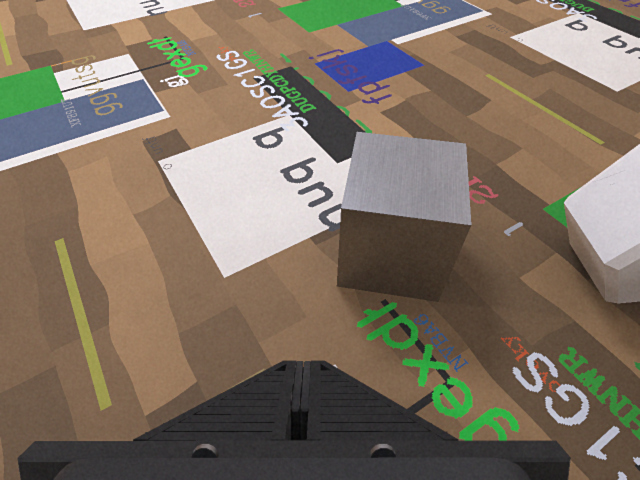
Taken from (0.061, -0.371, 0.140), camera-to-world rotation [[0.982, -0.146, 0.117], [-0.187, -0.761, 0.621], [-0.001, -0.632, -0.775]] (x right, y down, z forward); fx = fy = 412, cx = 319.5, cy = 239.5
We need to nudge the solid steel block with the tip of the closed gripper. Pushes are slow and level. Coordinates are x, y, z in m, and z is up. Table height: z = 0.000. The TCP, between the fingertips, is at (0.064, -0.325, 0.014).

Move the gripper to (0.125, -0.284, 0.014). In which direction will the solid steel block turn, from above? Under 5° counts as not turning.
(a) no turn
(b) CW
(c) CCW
c

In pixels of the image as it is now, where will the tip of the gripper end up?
(441, 250)
